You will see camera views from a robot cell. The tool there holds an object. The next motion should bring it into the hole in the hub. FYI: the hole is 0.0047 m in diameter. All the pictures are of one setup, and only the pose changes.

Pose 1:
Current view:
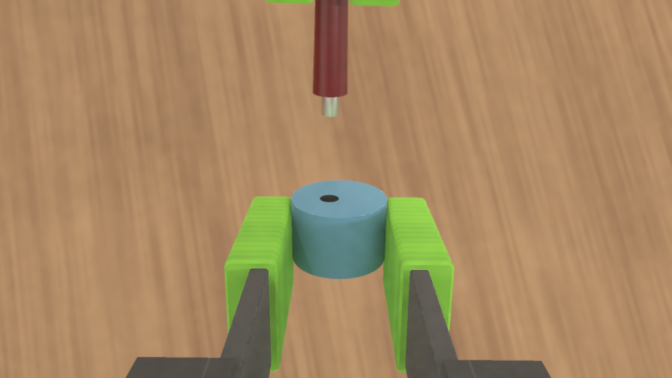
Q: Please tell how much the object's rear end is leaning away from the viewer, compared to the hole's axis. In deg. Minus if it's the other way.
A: -3
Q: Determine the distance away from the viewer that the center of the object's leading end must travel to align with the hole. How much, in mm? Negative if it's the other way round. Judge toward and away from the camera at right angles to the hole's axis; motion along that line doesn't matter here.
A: 0
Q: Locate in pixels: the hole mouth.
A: x=329, y=198
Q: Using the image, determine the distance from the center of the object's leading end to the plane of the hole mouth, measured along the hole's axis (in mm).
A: 21

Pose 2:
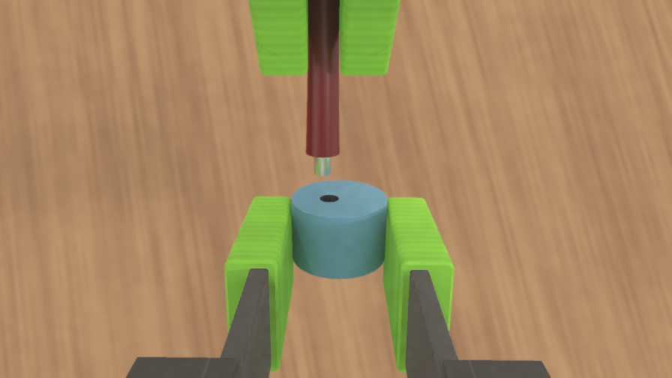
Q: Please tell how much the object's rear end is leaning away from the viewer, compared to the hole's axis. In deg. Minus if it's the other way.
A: +2
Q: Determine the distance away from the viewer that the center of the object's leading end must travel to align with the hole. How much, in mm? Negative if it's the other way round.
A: 0
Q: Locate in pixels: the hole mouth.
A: x=329, y=198
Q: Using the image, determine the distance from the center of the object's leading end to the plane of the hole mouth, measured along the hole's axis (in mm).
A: 7

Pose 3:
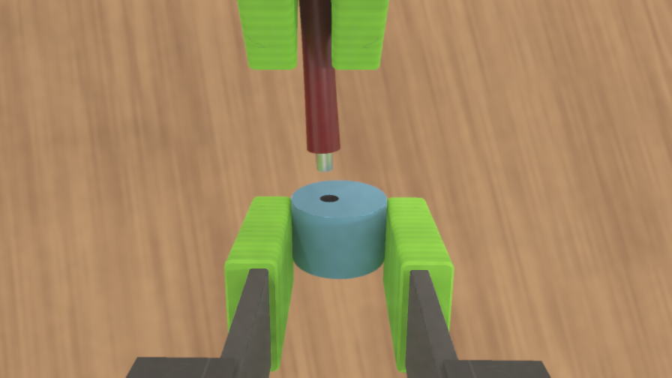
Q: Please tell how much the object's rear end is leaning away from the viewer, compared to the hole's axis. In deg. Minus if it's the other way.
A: 0
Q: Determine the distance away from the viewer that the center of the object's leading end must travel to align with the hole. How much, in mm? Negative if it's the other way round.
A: 0
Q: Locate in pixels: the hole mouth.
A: x=329, y=198
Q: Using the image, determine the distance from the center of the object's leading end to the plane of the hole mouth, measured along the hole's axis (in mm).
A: 8

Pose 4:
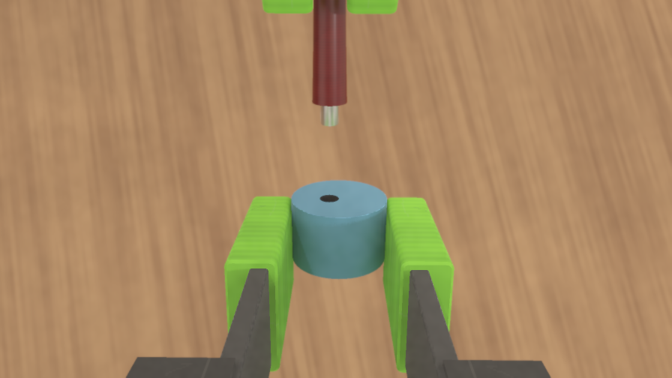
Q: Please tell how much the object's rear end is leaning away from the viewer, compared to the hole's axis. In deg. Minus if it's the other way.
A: 0
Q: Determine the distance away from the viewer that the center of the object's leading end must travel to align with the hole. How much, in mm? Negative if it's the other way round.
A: 0
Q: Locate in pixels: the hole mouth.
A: x=329, y=198
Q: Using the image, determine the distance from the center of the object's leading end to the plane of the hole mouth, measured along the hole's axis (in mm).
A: 19

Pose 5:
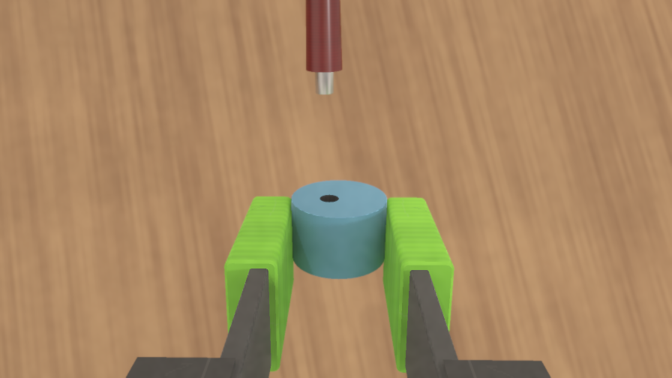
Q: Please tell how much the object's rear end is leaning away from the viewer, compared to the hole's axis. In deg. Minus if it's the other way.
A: +1
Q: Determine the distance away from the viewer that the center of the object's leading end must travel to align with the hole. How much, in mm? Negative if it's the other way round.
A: +3
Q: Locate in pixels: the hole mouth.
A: x=329, y=198
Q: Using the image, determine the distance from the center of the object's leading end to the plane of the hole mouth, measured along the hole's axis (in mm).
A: 27
